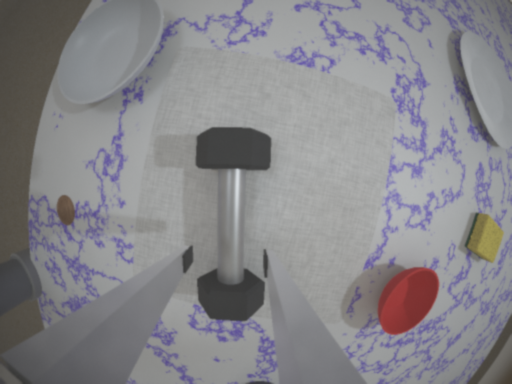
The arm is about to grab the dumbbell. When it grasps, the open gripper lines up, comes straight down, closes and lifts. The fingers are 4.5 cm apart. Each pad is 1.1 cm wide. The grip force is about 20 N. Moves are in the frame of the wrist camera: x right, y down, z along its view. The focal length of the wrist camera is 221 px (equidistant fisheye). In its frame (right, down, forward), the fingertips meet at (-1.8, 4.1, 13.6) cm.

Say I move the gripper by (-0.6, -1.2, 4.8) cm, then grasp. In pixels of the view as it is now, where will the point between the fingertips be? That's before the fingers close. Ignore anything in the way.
(227, 225)

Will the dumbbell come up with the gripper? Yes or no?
No

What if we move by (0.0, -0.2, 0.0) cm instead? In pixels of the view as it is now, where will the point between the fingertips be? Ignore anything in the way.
(227, 252)

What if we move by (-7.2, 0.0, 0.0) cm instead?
(129, 249)

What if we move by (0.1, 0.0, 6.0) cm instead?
(237, 236)

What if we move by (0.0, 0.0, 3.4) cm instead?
(233, 243)
